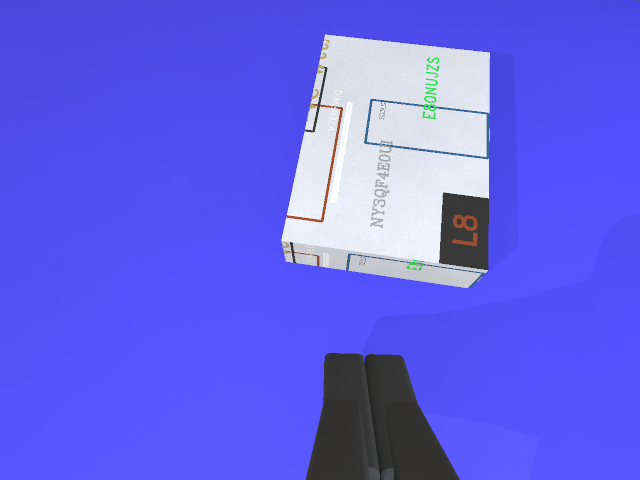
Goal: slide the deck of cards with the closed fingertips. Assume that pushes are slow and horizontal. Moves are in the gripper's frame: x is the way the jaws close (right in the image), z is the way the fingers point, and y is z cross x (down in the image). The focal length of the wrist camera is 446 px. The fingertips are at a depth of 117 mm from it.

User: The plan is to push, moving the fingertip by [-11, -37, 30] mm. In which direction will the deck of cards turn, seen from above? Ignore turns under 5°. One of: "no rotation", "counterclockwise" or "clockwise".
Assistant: clockwise
